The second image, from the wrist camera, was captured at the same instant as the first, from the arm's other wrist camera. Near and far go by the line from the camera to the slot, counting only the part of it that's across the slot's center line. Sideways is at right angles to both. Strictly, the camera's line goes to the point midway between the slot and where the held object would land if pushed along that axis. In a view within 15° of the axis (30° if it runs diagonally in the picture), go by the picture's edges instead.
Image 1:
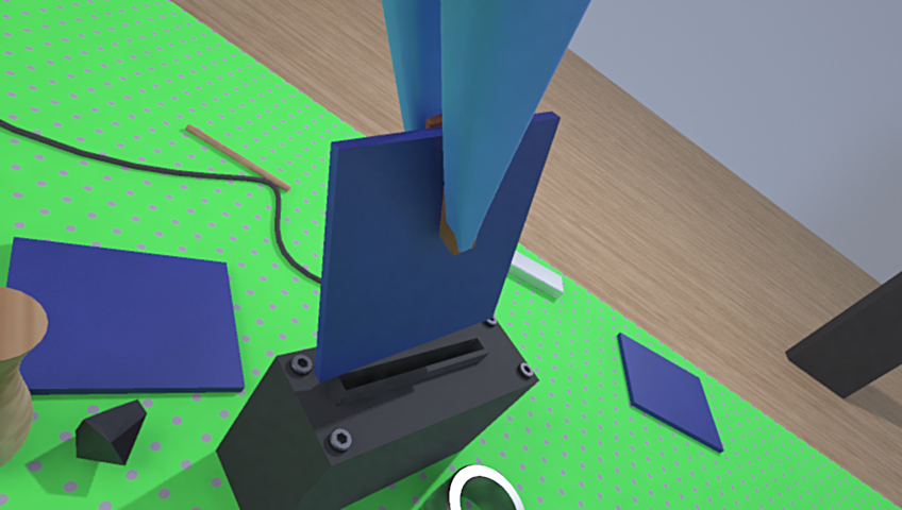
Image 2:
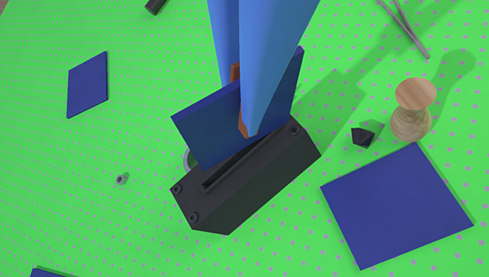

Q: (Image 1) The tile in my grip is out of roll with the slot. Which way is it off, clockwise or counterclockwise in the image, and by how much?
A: Clockwise, by 4°.
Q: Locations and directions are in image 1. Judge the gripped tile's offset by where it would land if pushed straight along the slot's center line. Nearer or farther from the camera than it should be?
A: nearer
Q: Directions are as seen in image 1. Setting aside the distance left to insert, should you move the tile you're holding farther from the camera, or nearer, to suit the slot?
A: Farther
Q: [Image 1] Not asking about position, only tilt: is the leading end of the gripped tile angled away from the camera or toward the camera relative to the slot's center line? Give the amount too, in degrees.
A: 10° away
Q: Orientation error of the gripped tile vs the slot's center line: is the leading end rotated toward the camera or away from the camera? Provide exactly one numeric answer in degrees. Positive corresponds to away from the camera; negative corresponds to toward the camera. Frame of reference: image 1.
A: 10
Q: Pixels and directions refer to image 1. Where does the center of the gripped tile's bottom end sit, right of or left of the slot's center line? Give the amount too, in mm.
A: 5.8 mm left
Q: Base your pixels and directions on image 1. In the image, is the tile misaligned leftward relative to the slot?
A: Yes
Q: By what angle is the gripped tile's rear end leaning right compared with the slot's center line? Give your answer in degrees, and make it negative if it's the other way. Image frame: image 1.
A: -18
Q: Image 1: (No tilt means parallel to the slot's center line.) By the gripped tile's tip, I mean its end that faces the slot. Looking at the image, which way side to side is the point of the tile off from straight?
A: Right
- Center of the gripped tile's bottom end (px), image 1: (411, 343)
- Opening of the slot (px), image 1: (420, 360)
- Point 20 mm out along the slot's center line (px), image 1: (451, 325)
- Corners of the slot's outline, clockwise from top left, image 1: (337, 375), (477, 337), (484, 349), (345, 390)
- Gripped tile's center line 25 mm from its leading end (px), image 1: (423, 286)
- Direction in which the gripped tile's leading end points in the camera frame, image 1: [-0.19, 0.76, 0.62]
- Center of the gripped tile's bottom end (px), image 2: (245, 144)
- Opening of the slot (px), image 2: (238, 156)
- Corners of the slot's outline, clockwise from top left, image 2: (201, 184), (273, 121), (277, 126), (204, 190)
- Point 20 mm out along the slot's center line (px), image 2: (225, 147)
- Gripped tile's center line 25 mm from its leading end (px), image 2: (243, 129)
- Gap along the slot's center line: 10.0 mm
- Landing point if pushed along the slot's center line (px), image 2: (250, 149)
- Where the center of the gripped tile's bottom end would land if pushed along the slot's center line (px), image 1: (396, 361)
